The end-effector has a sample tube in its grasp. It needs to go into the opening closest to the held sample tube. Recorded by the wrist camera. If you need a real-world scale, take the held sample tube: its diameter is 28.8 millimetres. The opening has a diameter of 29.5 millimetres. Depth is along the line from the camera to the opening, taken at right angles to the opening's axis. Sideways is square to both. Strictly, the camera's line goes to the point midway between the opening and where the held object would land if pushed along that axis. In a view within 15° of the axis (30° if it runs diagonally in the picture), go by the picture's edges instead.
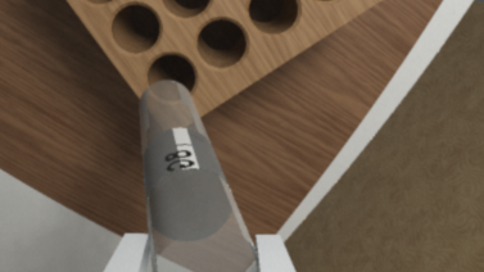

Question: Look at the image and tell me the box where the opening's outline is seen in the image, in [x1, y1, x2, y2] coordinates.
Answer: [147, 54, 195, 101]
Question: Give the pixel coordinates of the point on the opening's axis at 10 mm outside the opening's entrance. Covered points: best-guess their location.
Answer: [169, 83]
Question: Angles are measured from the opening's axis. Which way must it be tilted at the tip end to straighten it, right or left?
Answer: right
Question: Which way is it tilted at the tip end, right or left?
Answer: left
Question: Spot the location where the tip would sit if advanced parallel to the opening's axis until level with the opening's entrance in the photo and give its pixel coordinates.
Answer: [172, 87]
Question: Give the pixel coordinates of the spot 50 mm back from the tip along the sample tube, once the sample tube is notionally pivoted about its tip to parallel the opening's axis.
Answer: [153, 141]
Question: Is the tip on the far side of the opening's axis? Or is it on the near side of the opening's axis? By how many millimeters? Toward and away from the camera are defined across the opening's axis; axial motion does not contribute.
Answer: far side, 5 mm
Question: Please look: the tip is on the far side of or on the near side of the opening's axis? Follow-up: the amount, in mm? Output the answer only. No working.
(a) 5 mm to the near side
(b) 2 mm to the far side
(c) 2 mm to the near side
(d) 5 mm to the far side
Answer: d
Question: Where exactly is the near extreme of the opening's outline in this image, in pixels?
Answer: [179, 56]
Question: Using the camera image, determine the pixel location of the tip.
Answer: [166, 105]
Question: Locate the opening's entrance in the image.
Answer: [171, 78]
